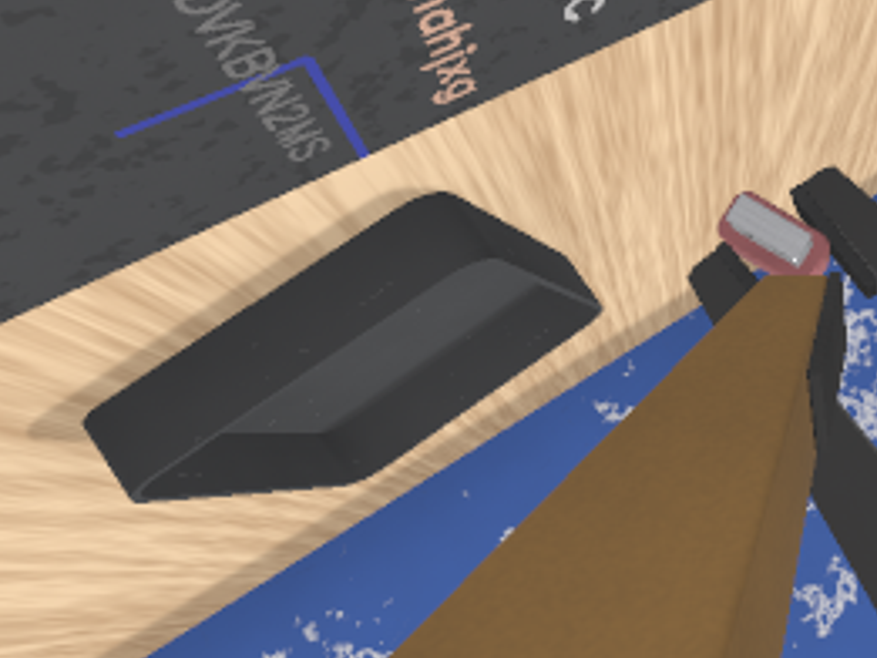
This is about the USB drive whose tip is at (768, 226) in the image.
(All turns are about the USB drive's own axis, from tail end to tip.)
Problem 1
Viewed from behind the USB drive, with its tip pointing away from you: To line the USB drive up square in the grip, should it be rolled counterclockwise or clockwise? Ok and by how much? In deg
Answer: 20 degrees counterclockwise

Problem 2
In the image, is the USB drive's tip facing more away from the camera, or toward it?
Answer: toward

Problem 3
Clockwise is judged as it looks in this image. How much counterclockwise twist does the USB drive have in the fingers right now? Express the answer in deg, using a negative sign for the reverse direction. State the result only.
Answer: +20

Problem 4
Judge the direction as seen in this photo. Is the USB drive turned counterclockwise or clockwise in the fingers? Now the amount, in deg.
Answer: 20 degrees counterclockwise
